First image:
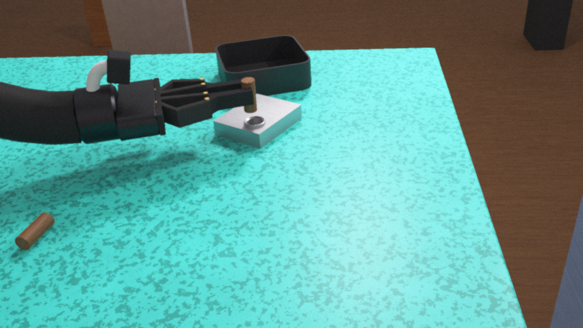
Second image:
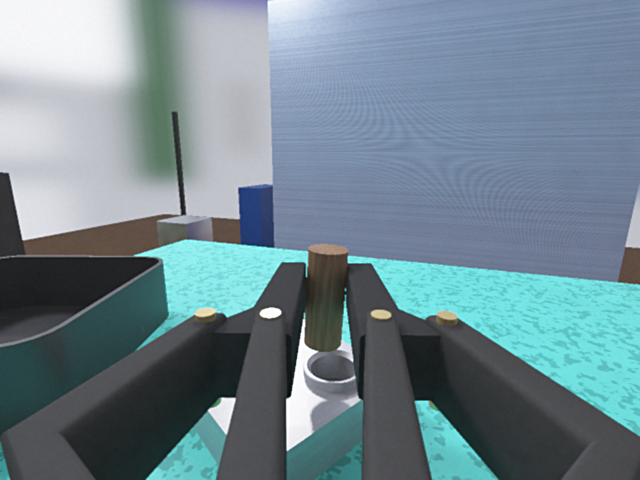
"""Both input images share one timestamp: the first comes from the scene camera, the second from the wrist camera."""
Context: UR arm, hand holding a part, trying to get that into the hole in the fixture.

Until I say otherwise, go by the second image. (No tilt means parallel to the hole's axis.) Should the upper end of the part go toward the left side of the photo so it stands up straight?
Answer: Yes
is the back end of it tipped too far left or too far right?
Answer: right
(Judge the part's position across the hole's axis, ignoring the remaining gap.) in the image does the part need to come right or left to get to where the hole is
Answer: right
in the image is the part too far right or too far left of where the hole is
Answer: too far left
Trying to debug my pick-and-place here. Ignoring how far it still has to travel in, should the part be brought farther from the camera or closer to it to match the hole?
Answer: Farther
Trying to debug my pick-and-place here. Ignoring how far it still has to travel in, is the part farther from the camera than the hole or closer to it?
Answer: Closer
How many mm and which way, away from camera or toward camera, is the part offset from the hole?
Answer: 2.7 mm toward the camera.
